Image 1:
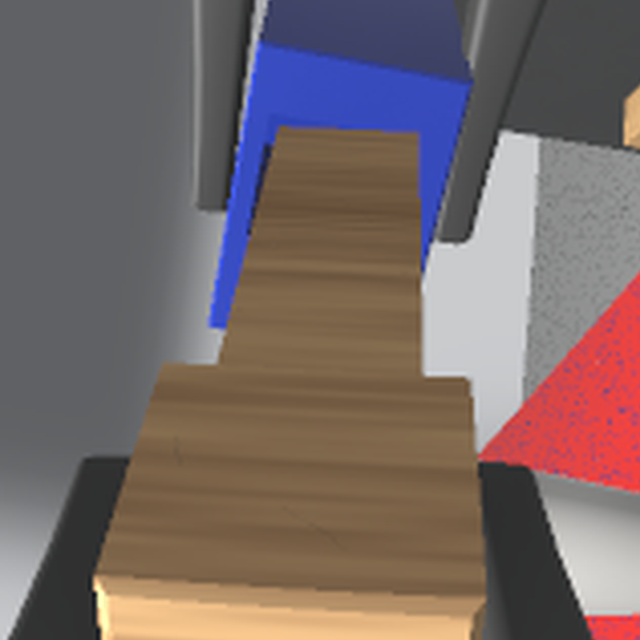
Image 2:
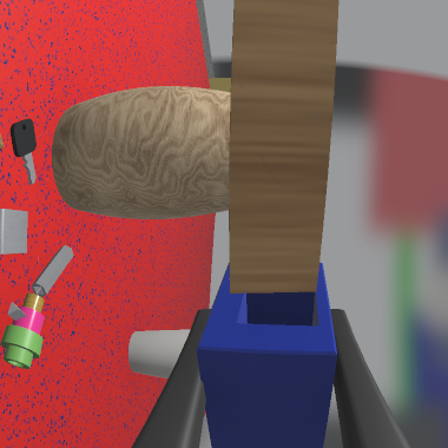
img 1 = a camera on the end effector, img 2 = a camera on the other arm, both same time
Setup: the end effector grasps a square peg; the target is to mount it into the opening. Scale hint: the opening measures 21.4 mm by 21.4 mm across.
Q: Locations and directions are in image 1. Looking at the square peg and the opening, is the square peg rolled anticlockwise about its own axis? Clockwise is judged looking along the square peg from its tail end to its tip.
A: Yes

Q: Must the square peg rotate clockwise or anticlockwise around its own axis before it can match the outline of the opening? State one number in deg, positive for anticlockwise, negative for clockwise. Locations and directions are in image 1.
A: -9.6

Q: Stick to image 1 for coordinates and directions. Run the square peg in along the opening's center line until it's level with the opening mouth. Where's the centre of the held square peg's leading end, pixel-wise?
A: (347,160)

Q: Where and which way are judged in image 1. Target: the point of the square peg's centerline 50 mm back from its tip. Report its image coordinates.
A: (326,369)

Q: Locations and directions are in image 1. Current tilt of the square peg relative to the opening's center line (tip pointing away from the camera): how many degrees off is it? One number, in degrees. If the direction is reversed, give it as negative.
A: +1.0

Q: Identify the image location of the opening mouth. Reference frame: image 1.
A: (324,187)

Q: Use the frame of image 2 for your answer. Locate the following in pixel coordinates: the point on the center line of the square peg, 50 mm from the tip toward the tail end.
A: (278,67)

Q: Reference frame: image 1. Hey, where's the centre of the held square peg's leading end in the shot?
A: (346,193)

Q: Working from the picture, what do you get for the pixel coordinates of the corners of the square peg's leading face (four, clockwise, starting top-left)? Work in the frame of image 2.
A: (229,256), (300,255), (316,291), (229,293)

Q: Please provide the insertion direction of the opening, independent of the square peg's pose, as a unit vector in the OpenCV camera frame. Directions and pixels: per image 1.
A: [0.02, -0.51, 0.86]

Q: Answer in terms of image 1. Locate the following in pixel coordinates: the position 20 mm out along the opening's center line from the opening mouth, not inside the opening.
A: (321,244)

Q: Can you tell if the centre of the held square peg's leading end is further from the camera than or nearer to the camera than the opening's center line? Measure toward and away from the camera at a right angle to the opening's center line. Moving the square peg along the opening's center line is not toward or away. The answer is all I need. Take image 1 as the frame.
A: Nearer

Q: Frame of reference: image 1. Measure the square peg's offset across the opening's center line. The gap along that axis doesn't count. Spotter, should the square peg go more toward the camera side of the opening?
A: No

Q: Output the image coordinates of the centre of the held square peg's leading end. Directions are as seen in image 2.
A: (269,272)

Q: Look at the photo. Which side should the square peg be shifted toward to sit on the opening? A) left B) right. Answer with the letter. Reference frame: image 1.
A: A

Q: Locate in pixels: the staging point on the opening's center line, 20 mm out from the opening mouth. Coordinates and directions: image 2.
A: (280,237)

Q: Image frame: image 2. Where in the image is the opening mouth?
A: (279,303)

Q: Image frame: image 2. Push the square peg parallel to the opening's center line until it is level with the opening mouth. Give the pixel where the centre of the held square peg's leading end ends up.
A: (269,313)

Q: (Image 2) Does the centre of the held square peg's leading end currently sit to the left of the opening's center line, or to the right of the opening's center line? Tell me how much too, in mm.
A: Left, 2.8 mm

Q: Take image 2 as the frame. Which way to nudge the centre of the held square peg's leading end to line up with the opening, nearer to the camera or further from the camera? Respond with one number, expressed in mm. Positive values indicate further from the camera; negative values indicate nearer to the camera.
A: +5.1

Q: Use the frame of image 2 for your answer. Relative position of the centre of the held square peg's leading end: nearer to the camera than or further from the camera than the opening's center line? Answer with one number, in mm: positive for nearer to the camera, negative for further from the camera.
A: +5.1

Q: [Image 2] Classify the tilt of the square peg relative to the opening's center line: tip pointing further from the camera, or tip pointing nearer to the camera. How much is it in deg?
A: Further, 0.7 degrees

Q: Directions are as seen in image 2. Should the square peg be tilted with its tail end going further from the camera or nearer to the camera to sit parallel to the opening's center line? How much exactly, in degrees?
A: Further, 0.7 degrees

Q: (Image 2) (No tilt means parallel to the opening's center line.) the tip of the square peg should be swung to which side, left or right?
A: right
